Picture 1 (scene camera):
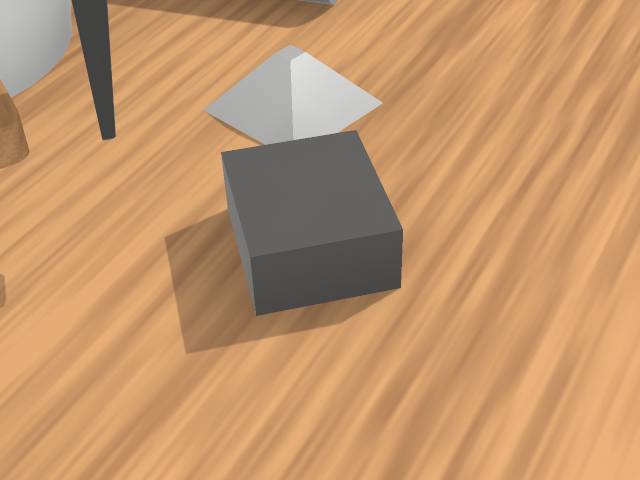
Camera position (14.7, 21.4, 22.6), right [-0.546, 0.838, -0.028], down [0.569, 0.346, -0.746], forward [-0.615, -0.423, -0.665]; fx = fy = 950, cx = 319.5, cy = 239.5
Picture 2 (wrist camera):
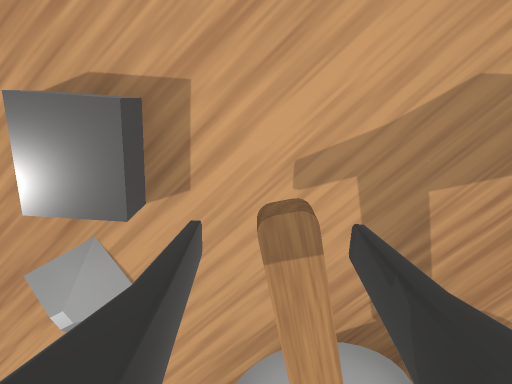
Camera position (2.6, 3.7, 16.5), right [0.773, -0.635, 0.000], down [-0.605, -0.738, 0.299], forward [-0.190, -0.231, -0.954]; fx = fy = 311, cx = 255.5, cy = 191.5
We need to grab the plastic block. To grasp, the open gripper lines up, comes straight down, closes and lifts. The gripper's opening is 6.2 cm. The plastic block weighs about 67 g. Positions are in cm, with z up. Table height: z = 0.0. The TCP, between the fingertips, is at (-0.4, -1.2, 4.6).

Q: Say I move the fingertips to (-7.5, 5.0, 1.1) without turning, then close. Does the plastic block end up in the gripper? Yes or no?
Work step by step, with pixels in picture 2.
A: Open fingertips: (32, 200) and (151, 203)
Their height above the table: 1.1 cm
Way in: clear.
The fingers overlap it by 1.6 cm from their tips.
Width at the pads: 4.9 cm
Once gripped, the pads press on it head-on.
Weight: about 67 g
Center of mass: (83, 154), 2.6 cm horizontally from the middle of where it's gripped
The pads can hold that.
Answer: Yes

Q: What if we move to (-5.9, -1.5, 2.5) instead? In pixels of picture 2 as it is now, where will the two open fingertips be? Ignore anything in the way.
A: (134, 282) and (253, 285)

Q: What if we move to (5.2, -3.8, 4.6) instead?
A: (348, 200) and (501, 204)

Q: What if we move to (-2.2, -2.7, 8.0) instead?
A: (177, 341) and (360, 345)

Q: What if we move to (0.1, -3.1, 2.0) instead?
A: (242, 233) and (363, 236)

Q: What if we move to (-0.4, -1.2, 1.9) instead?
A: (210, 212) and (334, 215)

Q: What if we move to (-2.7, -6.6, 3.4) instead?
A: (244, 324) and (365, 327)
